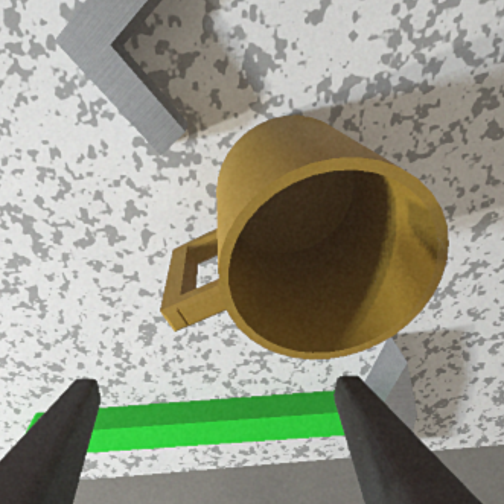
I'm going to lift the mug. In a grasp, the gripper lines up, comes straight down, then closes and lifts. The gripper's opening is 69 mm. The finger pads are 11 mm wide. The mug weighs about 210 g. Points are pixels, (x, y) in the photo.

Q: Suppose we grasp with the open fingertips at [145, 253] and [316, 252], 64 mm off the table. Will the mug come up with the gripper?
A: Yes
